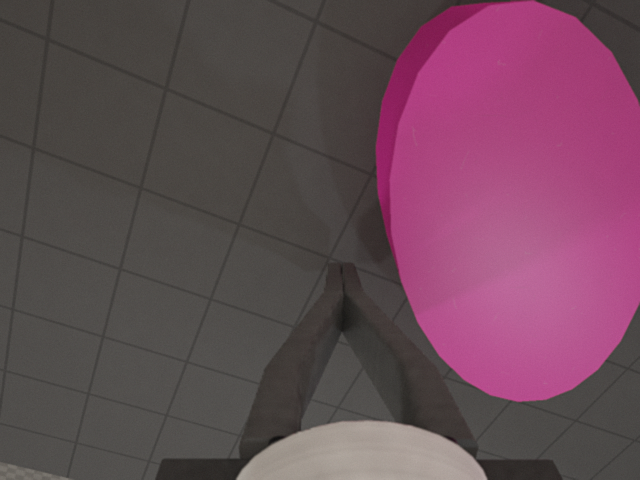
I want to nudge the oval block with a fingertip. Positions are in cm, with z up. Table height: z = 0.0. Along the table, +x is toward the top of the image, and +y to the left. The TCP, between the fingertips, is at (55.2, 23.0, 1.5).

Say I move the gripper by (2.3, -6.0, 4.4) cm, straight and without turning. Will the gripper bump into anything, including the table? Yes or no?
Yes

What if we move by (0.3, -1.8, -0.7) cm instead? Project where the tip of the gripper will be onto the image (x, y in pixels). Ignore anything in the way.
(384, 270)
